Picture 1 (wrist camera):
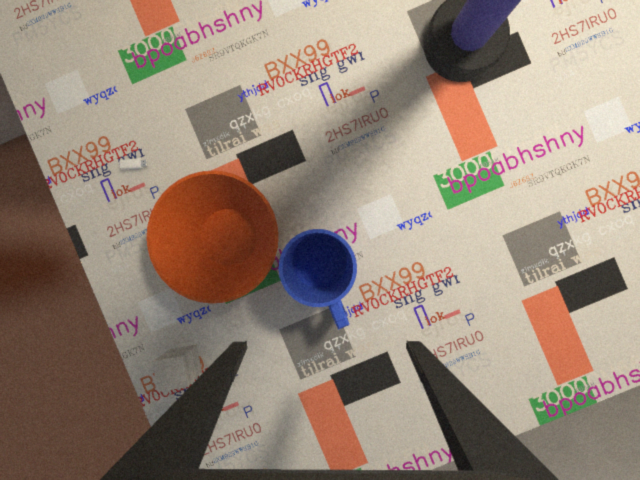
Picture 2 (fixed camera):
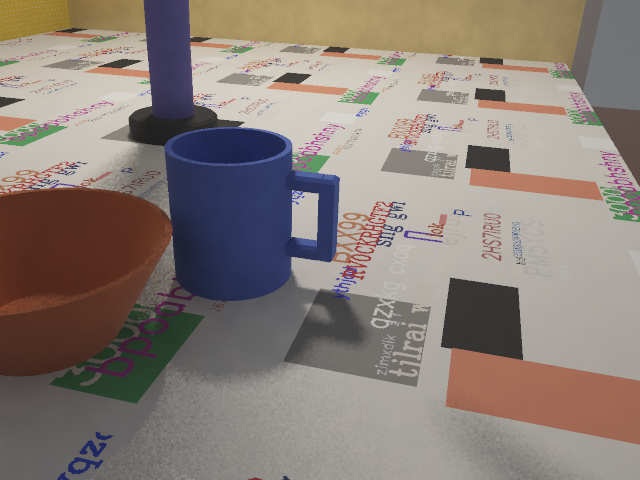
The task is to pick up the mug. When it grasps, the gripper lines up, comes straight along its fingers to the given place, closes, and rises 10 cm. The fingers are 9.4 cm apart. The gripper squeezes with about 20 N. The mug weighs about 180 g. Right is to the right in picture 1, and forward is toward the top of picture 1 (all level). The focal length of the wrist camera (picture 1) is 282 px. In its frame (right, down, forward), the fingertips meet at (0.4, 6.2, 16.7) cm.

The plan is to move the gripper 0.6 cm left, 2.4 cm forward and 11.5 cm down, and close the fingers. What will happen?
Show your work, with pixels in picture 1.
Open fingertips: (272, 276) and (366, 276)
Their height above the table: 5.4 cm
Way in: clear.
The fingers overlap it by 2.9 cm from their tips.
Width at the pads: 6.7 cm
Once gripped, the pads press on it about 20° from head-on.
Weight: about 180 g
Center of mass: (321, 268)
The pads can hold that.
Answer: It's held firmly, and lifts cleanly.

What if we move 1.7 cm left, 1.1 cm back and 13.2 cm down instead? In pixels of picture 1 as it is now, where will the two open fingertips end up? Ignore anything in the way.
(265, 307) and (353, 307)

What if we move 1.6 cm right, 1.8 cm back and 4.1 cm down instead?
(283, 348) and (411, 348)
